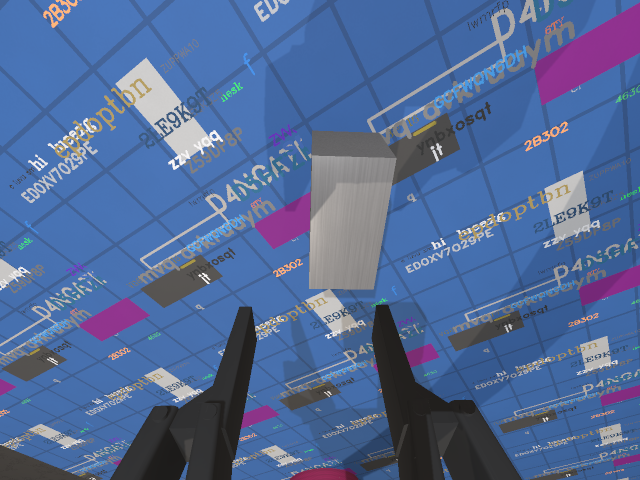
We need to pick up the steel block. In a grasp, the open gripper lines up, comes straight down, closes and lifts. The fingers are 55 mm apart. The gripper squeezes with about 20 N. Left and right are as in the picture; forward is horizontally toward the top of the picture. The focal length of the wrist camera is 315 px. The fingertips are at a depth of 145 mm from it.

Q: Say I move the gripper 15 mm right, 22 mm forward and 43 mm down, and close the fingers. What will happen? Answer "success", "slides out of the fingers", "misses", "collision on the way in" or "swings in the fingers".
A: success
